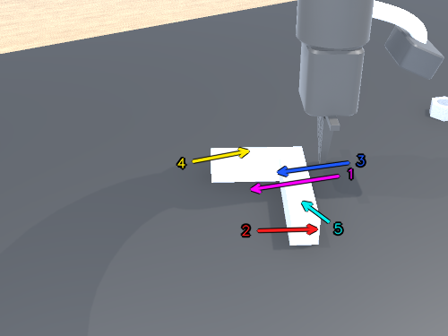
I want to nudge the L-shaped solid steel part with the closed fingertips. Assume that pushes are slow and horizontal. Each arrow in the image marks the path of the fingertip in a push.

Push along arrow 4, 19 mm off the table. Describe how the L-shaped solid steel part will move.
It slides, and turns clockwise by about 20° (seen from above).

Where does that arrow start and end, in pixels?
From [193, 161] to [247, 151]
